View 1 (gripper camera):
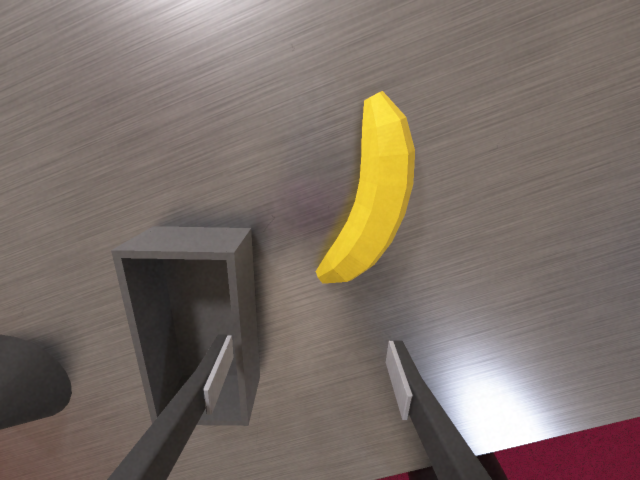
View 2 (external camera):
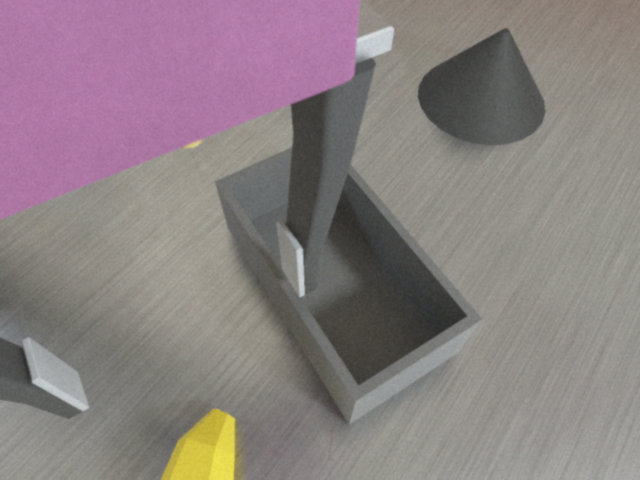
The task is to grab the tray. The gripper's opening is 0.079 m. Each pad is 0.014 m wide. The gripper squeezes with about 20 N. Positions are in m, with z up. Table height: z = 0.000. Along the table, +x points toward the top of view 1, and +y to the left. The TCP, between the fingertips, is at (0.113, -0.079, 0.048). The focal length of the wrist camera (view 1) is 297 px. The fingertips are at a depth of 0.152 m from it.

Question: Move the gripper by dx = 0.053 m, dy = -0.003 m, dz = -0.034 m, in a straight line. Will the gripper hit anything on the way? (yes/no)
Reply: yes
